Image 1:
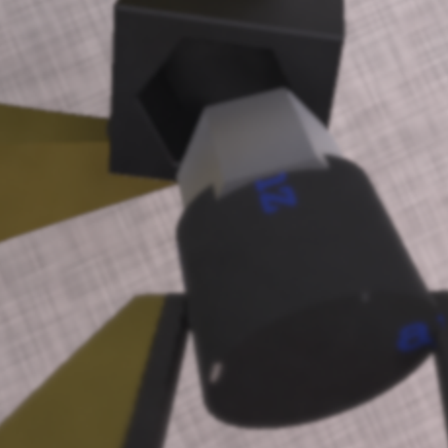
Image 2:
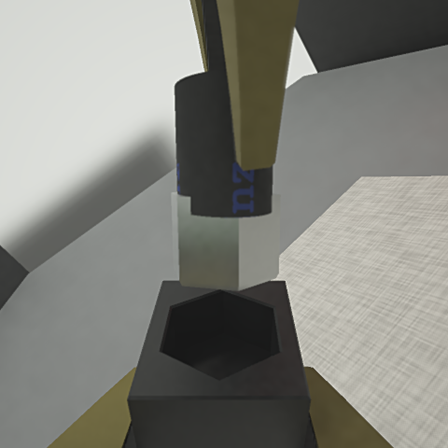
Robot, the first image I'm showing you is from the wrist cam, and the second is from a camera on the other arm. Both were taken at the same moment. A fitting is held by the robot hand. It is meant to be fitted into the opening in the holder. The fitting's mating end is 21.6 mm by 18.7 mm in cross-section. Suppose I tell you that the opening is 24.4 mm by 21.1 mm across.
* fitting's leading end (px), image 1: (254, 150)
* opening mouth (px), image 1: (220, 110)
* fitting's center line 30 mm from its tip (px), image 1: (314, 324)
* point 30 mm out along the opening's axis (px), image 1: (183, 256)
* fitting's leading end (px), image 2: (224, 274)
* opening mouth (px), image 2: (221, 326)
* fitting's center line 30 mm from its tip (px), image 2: (223, 115)
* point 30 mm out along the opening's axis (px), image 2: (218, 178)
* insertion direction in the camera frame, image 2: [0.00, 0.88, 0.47]
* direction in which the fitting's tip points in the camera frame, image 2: [0.00, 0.98, 0.19]
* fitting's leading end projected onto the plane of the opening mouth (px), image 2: (224, 307)
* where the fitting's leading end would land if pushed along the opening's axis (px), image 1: (260, 117)

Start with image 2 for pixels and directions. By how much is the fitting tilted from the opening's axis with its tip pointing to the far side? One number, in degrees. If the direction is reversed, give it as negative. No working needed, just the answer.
-17

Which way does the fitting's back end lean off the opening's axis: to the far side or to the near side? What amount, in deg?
far side, 17°

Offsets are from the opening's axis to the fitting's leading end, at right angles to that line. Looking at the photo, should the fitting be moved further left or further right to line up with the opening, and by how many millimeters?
Further left, 0.6 mm

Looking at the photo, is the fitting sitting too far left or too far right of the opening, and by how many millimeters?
Too far right, 0.6 mm

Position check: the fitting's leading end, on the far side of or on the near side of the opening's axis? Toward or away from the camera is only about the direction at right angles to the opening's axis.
far side

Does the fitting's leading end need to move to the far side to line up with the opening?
no

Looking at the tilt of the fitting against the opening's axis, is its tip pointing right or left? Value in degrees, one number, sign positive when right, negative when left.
-1

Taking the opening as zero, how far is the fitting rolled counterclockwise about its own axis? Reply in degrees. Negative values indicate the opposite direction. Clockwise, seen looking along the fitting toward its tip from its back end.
15

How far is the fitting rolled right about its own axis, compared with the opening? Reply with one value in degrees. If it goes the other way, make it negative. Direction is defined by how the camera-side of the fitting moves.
15
